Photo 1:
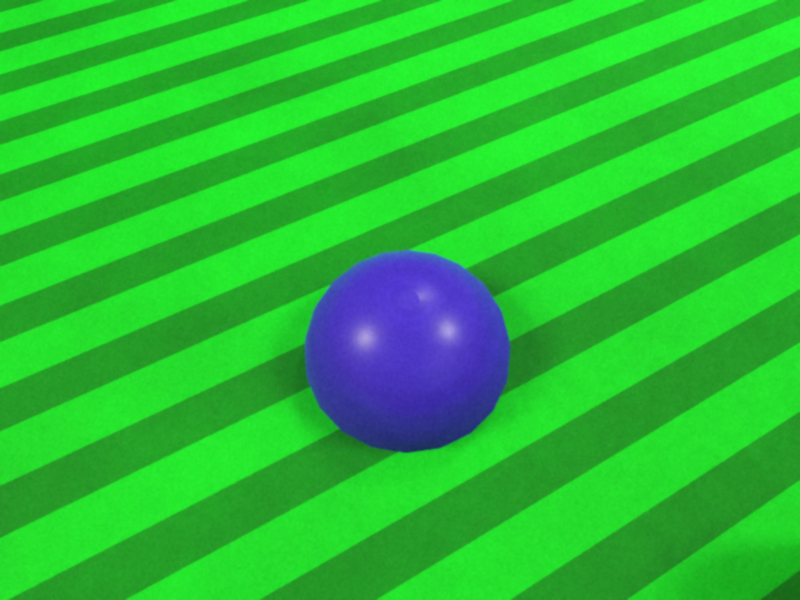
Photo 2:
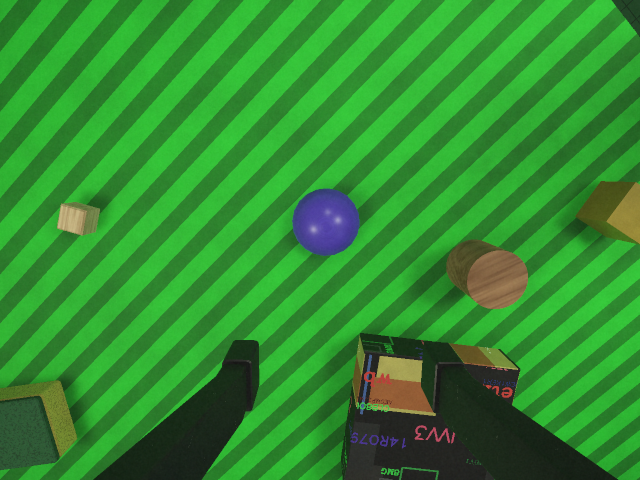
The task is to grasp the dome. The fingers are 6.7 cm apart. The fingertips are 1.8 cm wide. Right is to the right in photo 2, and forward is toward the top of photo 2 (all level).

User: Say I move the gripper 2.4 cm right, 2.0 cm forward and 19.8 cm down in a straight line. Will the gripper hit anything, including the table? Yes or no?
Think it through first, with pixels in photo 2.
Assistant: Path of the gripper's tip: [340, 364] to [353, 236]
Height above the table: 21.5 cm to 1.7 cm
After 18.7 cm, a finger hits the dome at [315, 230].
Answer: Yes
